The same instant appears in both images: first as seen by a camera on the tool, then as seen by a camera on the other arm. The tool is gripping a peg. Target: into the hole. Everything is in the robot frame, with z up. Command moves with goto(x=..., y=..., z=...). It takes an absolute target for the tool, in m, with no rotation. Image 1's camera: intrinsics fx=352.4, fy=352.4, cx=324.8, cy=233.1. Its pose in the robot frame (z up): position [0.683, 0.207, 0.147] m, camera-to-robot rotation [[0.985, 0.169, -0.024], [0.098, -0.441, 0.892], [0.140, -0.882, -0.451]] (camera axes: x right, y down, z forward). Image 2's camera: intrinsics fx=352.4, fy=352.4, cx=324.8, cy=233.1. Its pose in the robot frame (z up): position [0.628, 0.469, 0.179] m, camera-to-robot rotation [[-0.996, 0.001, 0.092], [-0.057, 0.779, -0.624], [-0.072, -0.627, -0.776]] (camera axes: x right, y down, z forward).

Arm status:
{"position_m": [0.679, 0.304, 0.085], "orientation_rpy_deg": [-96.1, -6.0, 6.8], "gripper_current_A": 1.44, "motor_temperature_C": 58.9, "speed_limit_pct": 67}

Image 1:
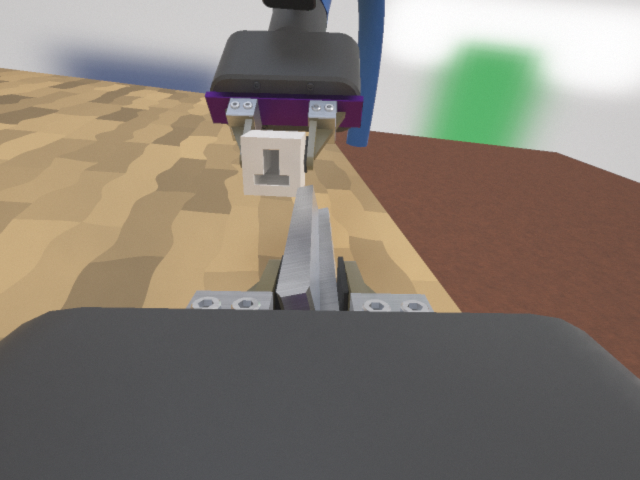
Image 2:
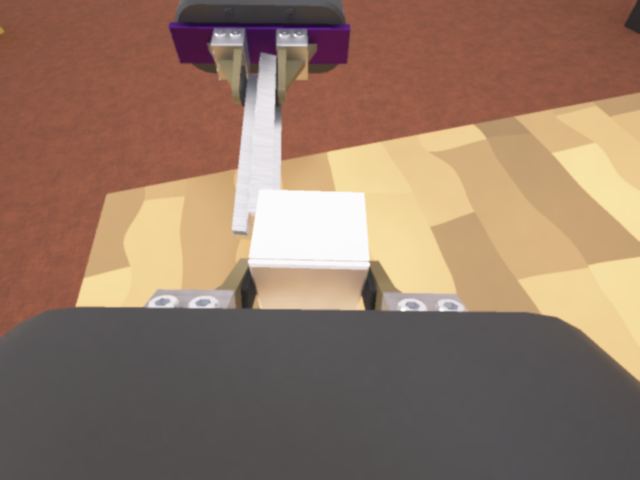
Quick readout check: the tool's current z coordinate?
0.085
